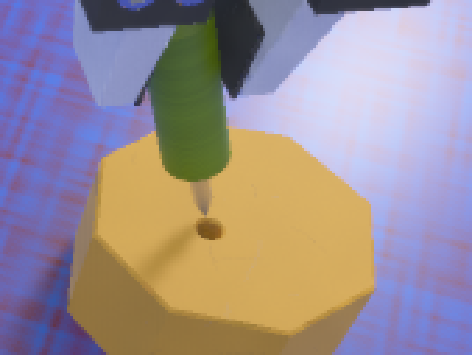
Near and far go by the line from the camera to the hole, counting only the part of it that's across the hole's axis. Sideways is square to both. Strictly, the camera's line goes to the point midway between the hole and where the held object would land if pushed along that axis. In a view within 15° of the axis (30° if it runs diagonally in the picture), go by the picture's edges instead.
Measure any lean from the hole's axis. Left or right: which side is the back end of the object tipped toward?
Left

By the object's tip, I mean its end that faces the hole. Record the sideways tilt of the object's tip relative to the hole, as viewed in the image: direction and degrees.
Right, 18°

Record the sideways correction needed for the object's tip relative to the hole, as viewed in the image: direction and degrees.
Left, 18°

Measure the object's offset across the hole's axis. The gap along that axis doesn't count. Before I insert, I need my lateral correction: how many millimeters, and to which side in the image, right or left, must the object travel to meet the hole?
1.8 mm, right

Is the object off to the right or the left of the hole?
It's off to the left.

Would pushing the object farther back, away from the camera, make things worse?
Yes

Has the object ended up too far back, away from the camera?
Yes

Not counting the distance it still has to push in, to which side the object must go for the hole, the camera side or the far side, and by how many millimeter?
To the camera side, 2.4 mm.
